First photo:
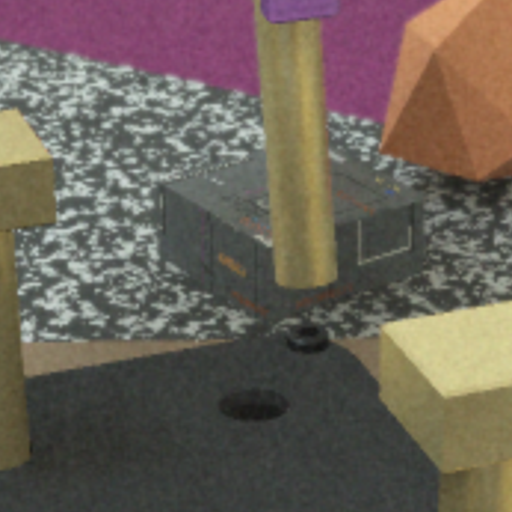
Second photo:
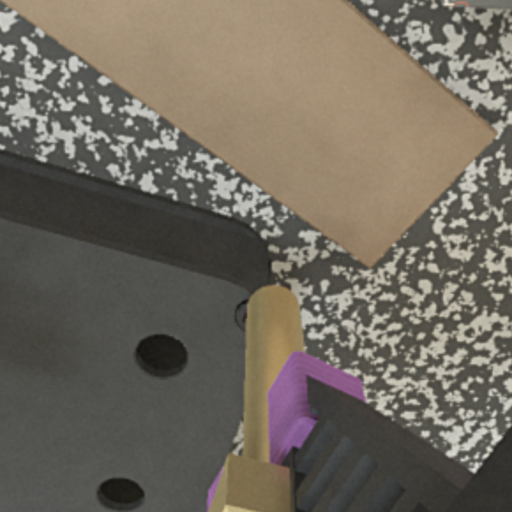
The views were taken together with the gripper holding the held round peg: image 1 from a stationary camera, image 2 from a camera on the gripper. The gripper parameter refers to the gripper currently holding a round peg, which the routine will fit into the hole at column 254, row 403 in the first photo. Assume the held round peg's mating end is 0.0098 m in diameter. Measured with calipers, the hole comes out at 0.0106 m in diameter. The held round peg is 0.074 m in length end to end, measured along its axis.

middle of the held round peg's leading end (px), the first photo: [306, 277]
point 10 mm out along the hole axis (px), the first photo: [253, 343]
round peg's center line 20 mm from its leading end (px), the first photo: [297, 154]
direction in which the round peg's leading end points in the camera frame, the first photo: [0.10, 0.90, 0.43]
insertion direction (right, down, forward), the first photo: [0.04, 0.84, 0.53]
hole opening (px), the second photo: [161, 357]
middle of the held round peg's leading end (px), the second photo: [273, 310]
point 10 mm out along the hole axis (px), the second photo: [155, 386]
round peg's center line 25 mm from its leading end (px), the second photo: [276, 374]
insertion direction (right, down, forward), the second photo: [-0.03, -0.57, 0.82]
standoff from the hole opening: 8.0 mm
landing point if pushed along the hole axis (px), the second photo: [273, 288]
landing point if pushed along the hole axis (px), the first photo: [306, 323]
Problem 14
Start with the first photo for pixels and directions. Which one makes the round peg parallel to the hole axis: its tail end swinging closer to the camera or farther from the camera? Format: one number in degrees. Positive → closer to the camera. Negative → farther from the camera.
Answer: 7
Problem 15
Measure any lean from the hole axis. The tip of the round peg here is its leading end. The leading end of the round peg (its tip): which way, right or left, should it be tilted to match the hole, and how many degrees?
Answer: Left, 4°
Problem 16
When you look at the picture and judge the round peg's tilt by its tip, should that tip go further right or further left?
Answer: The tip should go further left.
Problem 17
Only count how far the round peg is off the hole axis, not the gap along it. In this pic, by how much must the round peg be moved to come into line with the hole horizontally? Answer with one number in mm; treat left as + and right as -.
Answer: +8.2 mm
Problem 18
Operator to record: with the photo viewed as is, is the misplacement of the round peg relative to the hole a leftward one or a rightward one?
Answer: Rightward
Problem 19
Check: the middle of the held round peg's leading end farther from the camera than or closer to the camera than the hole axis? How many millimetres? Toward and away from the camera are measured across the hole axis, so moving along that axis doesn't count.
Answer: 26.4 mm farther
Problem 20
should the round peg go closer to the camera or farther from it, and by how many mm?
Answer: closer to the camera, 26.4 mm
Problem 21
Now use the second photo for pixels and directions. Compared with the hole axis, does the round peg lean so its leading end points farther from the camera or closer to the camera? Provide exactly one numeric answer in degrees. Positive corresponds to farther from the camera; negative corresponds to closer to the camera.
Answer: 8
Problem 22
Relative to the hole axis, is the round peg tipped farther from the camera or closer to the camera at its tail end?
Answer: closer
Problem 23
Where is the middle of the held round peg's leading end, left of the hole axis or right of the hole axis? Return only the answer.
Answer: right
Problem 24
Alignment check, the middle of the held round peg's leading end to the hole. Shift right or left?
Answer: left
